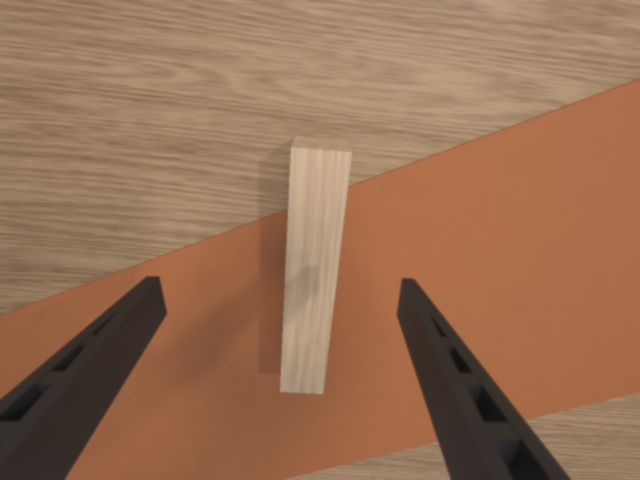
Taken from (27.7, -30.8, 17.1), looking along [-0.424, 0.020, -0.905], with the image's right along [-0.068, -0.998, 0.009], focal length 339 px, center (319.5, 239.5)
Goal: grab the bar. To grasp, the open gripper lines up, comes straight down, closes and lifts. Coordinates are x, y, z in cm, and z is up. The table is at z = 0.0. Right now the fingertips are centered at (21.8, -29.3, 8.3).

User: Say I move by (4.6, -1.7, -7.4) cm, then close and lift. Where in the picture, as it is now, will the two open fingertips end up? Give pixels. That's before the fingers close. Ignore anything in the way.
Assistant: (241, 113) and (403, 115)

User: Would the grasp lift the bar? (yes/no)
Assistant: no

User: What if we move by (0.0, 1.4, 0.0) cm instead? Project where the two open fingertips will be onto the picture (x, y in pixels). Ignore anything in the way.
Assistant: (120, 298) and (355, 300)

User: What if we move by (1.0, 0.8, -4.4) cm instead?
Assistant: (180, 216) and (356, 218)

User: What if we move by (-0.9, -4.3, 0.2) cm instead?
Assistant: (305, 313) and (537, 315)
